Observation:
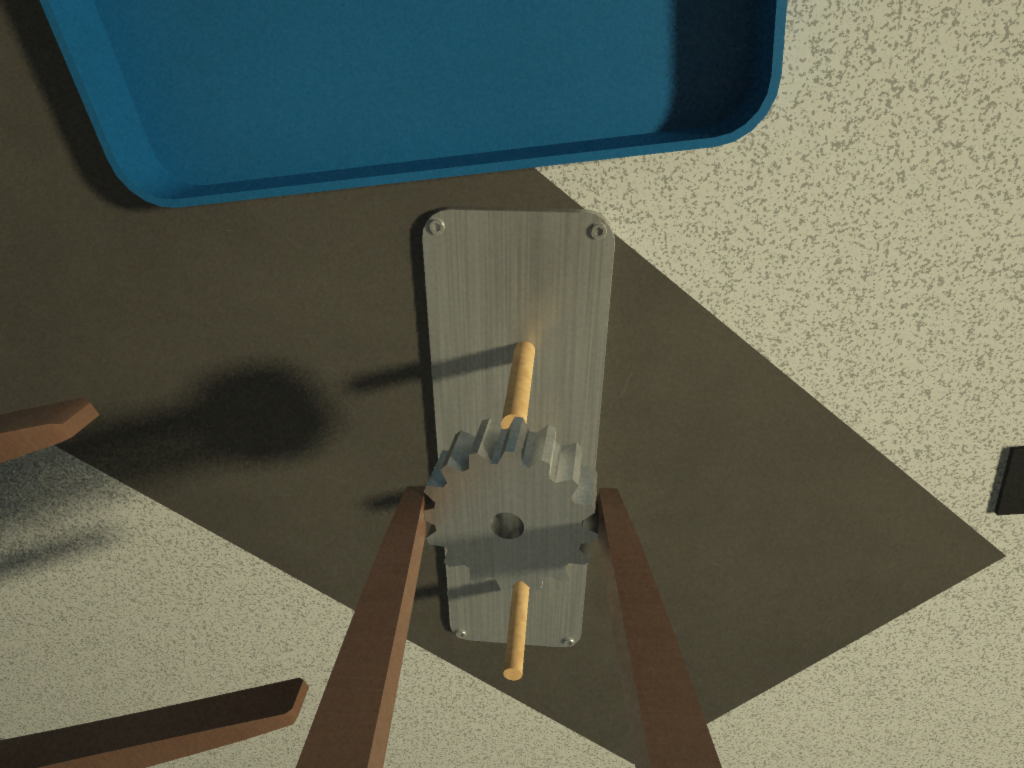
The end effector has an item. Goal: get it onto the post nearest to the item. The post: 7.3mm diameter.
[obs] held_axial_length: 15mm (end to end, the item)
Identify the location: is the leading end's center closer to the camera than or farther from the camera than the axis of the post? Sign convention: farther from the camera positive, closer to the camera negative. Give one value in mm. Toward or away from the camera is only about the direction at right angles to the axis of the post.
3
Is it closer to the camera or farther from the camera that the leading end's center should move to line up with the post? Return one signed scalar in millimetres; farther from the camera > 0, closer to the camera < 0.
-3
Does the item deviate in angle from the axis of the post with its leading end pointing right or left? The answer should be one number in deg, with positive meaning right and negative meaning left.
4
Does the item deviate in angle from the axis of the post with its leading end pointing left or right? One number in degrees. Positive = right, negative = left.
4
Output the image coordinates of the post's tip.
(513, 424)
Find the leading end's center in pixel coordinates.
(516, 487)
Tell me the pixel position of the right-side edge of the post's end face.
(525, 426)
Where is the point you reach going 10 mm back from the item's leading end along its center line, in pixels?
(510, 512)
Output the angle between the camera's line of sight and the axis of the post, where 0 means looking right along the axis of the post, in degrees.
34
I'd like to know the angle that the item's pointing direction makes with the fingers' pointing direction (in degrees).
9
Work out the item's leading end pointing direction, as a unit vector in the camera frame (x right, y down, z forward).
[0.15, -0.47, 0.87]
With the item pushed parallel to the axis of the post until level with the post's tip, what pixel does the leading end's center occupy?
(523, 433)
